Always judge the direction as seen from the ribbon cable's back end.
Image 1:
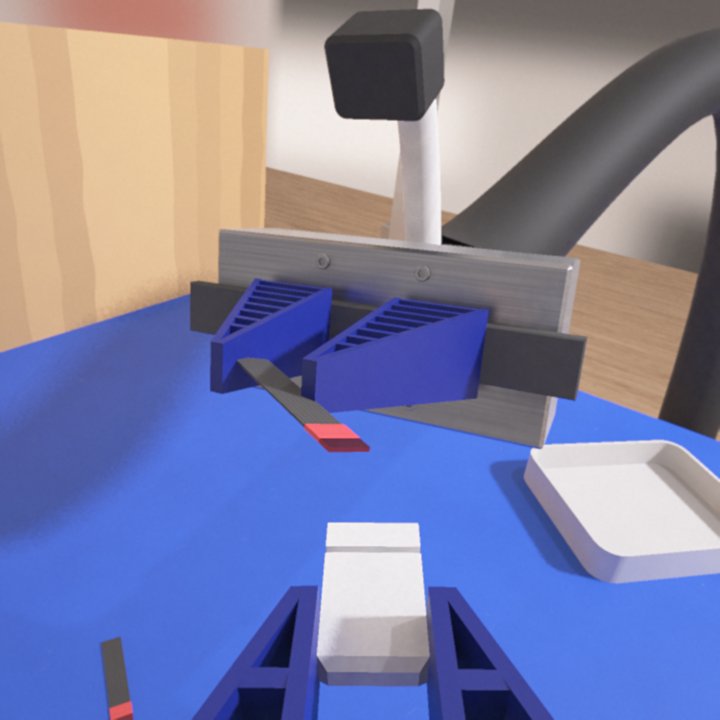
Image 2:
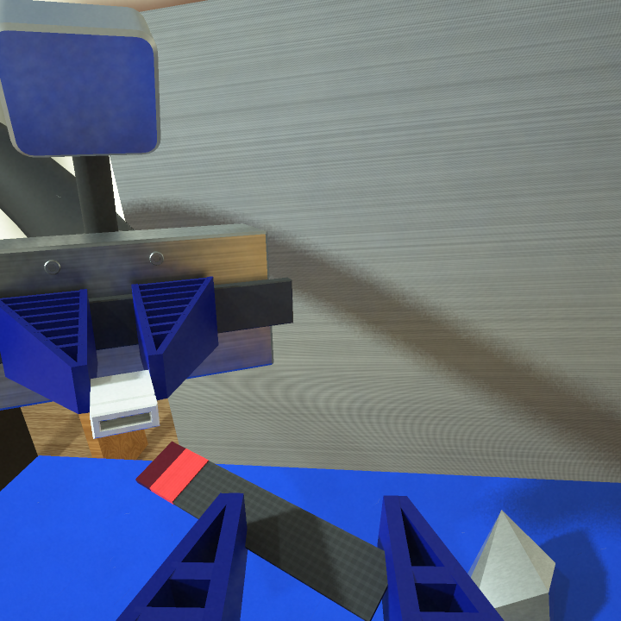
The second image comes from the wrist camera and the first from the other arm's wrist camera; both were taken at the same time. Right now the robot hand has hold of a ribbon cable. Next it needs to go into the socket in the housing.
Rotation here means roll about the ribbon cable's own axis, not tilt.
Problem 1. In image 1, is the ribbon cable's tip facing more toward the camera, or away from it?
toward
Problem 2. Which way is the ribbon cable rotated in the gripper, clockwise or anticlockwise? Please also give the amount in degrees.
anticlockwise, 19 deg
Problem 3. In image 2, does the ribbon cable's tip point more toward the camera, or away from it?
away
